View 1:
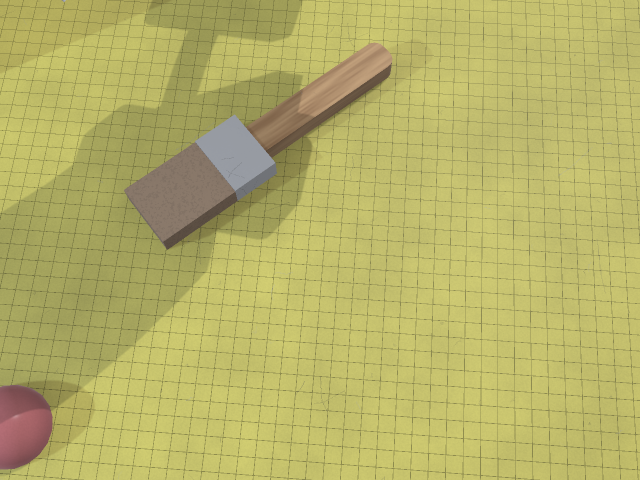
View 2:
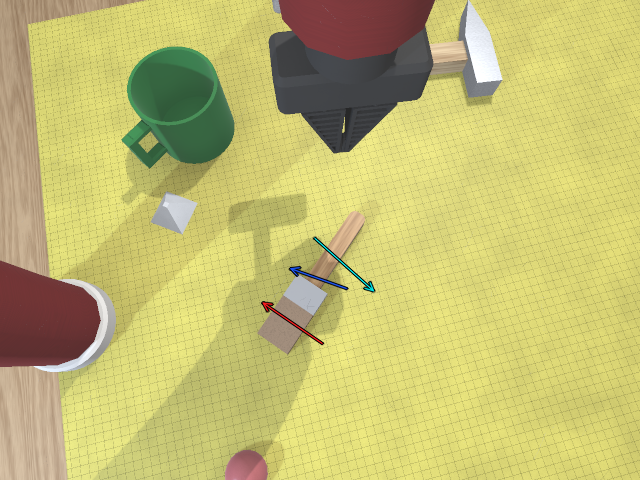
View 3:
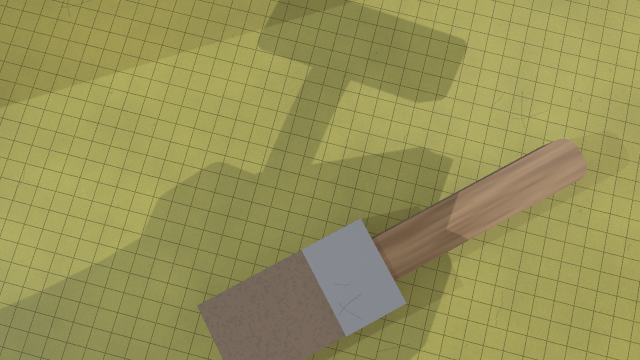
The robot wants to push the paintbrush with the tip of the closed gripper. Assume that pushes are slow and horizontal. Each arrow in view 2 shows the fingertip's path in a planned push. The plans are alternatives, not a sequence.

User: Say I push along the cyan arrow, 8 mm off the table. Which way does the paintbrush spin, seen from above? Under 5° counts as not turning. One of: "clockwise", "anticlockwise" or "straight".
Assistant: clockwise

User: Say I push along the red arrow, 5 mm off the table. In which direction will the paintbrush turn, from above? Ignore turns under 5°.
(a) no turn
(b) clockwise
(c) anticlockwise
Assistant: b

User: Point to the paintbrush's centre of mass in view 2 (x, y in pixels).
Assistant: [311, 286]
